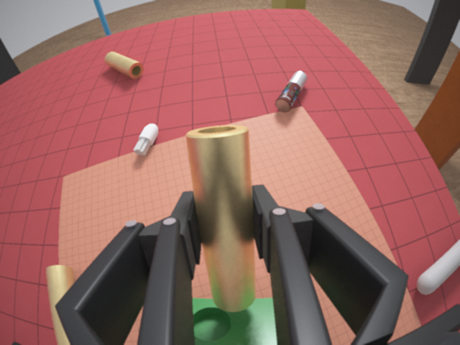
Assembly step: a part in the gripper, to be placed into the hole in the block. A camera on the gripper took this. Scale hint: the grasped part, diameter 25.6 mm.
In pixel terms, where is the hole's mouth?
[210, 323]

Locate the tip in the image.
[233, 295]

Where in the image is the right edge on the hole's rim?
[231, 320]

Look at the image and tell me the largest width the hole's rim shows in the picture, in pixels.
42

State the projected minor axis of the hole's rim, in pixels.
34

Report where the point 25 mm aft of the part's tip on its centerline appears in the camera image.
[230, 265]

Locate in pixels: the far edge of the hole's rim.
[208, 307]

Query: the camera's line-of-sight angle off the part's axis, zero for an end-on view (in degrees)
40.8

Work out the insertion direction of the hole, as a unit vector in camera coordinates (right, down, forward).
[0.05, 0.92, 0.38]

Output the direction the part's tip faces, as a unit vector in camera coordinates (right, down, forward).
[0.08, 0.94, 0.33]

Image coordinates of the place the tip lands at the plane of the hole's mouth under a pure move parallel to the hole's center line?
[235, 310]

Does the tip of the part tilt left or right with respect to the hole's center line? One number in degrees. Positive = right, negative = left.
1.4

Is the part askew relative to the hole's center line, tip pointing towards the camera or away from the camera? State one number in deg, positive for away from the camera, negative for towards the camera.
-3.4

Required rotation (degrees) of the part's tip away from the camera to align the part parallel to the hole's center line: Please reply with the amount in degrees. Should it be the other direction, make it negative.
3.4

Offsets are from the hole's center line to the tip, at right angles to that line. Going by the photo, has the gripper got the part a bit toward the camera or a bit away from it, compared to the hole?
A bit away from the camera, 7.5 mm.

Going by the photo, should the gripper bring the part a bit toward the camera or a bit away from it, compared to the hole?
A bit toward the camera, 7.5 mm.
